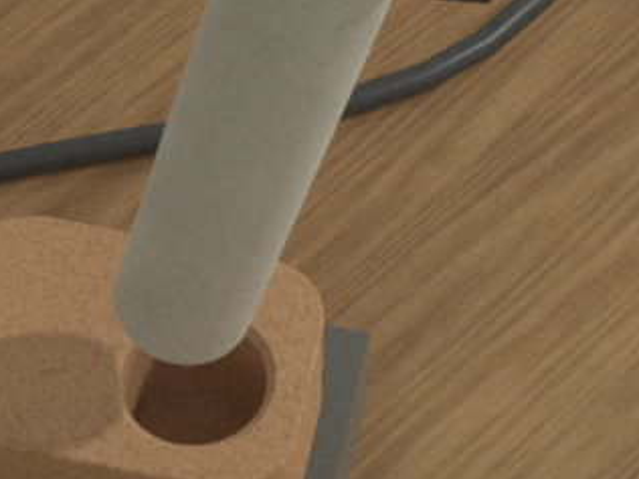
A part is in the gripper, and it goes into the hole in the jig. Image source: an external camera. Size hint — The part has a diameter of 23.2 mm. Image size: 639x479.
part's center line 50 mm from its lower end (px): x=244, y=139
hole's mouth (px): x=193, y=375
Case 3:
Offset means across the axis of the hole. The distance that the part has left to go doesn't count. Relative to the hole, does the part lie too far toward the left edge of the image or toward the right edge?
It lies too far toward the left edge.
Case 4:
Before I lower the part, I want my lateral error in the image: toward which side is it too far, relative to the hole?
The left.
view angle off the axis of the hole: 30°
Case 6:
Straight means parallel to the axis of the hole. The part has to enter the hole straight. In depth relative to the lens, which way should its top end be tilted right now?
Away from the lens
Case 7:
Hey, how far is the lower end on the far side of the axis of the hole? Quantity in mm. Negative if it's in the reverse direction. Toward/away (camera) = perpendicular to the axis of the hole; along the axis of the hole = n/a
1.7
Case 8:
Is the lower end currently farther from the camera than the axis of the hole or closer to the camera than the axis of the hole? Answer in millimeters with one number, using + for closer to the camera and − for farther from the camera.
-1.7
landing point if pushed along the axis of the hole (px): x=186, y=367
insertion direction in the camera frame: [0.02, 0.61, 0.79]
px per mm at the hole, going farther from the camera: 5.1
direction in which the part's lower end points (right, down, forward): [-0.20, 0.56, 0.81]
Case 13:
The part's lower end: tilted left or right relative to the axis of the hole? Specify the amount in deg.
left, 12°
